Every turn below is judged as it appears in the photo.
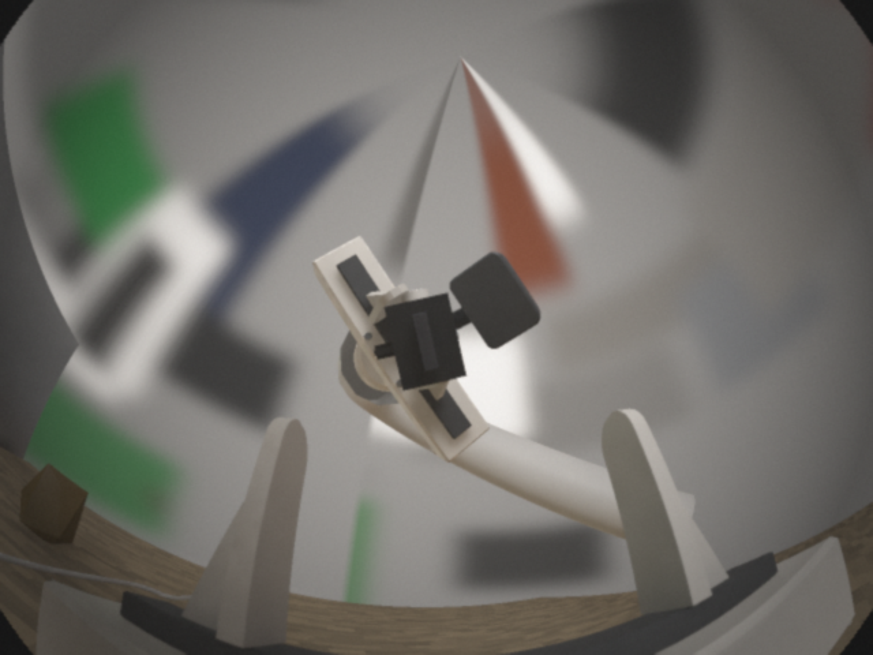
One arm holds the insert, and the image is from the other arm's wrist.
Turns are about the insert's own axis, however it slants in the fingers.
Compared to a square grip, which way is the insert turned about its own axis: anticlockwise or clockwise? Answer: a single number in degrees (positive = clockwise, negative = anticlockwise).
+21.3
